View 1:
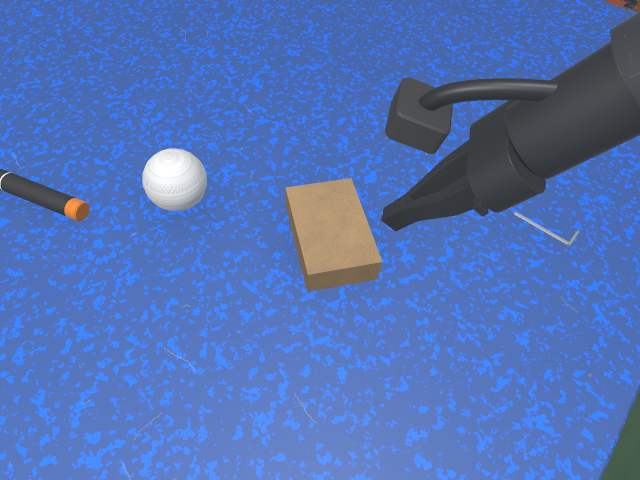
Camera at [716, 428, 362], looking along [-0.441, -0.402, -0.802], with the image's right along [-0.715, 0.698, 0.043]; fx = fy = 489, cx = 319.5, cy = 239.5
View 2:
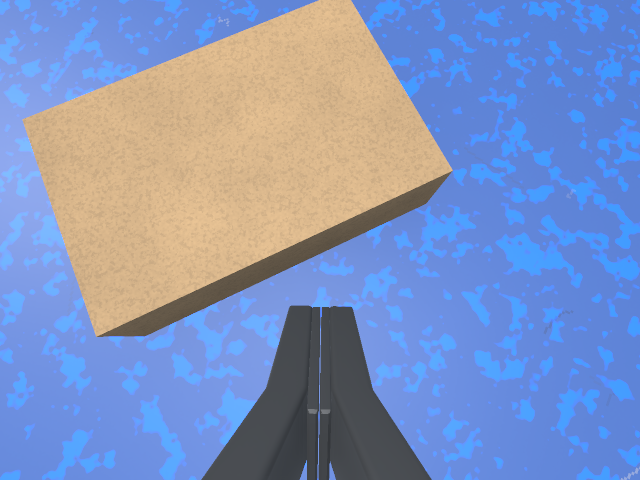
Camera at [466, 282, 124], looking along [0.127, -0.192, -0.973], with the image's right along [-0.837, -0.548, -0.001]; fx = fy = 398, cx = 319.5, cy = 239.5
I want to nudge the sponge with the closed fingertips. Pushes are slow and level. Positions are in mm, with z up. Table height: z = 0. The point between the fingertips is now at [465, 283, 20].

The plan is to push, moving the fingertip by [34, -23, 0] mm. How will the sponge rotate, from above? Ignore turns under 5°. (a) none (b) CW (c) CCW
a

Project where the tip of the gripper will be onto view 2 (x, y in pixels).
[263, 199]

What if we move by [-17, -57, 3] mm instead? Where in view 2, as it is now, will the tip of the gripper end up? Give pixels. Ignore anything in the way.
[488, 191]

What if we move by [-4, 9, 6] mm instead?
[313, 381]

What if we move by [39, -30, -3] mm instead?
[264, 174]

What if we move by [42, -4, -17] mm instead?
[215, 251]

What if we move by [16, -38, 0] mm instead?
[345, 189]
